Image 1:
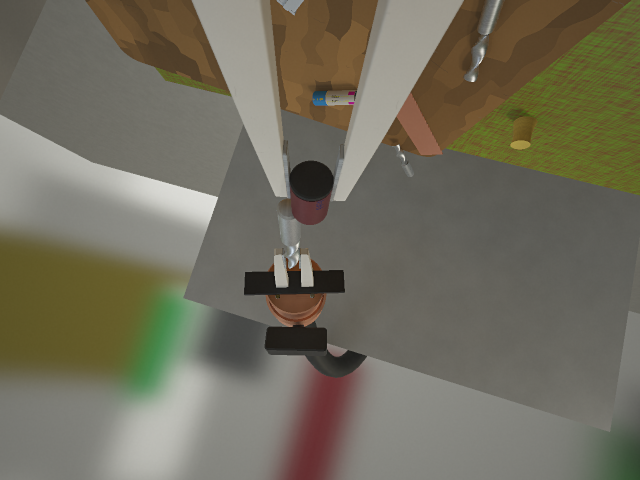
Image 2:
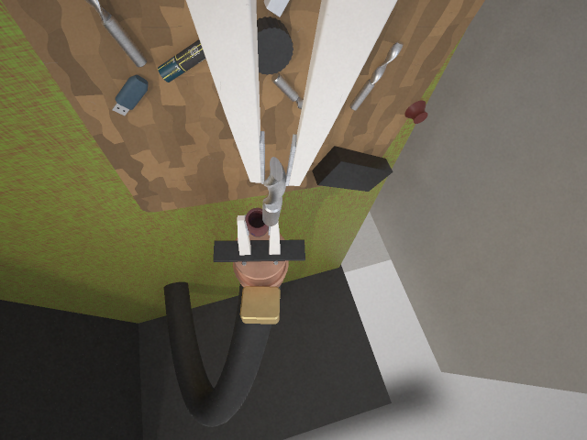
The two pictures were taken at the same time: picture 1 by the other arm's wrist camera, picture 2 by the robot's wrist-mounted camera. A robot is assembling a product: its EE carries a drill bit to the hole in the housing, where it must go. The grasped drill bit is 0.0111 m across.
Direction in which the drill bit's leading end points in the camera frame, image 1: [0.06, -0.34, -0.94]
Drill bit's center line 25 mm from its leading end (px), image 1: [290, 229]
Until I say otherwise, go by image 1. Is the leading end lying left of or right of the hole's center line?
Left
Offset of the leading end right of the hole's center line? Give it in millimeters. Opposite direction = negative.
-9.4
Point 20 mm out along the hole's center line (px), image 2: [256, 211]
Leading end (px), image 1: [288, 207]
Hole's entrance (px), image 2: [257, 218]
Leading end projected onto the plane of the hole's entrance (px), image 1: [288, 207]
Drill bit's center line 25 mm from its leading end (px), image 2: [271, 209]
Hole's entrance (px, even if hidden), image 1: [309, 208]
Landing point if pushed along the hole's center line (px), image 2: [270, 219]
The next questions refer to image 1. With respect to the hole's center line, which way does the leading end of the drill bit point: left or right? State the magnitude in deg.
Right, 1°
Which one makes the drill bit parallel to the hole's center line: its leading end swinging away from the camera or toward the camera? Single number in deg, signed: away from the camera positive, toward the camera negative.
0
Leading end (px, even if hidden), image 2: [270, 219]
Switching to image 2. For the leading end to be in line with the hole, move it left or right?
Left
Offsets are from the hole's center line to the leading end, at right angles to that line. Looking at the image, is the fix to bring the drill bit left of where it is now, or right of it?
The fix is to bring it left.
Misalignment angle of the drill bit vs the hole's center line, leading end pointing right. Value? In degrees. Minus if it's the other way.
-1
